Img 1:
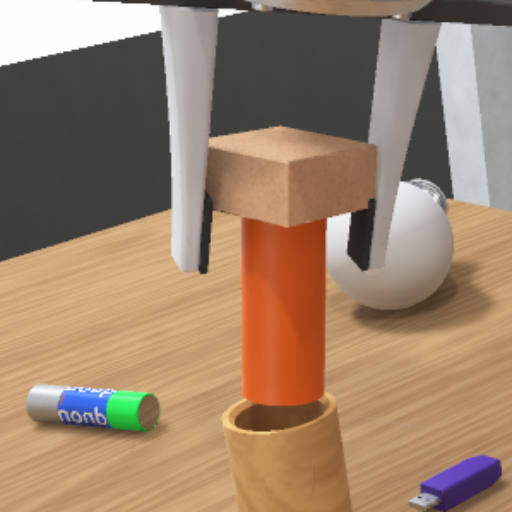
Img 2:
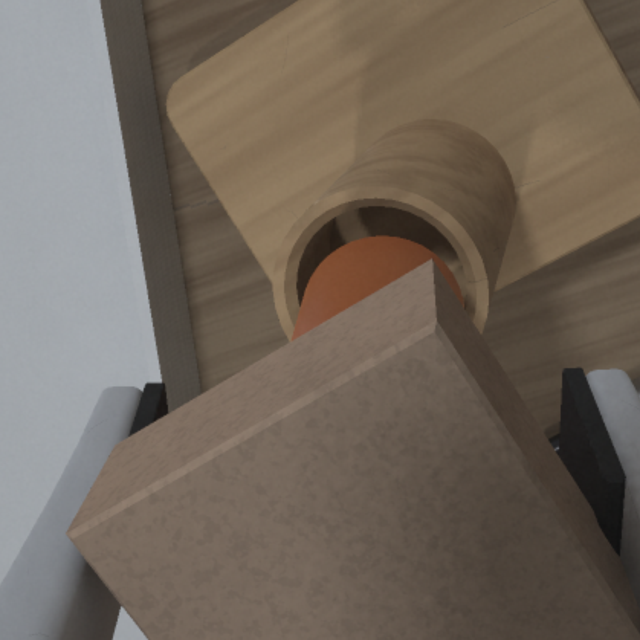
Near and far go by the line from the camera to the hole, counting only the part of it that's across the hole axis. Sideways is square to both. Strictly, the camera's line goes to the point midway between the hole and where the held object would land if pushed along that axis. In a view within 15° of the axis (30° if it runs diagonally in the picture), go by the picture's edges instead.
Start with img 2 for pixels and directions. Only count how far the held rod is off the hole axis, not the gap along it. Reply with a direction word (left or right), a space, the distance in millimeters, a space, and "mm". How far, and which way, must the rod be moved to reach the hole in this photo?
left 1.9 mm
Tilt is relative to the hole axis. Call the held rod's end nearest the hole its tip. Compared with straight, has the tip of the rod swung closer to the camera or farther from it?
farther
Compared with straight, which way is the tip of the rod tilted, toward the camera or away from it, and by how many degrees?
Away from the camera, 4°
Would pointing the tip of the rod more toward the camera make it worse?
No
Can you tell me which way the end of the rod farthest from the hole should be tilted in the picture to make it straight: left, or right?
Left
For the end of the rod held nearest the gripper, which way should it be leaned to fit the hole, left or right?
left
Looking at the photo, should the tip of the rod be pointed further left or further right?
It should be pointed further right.
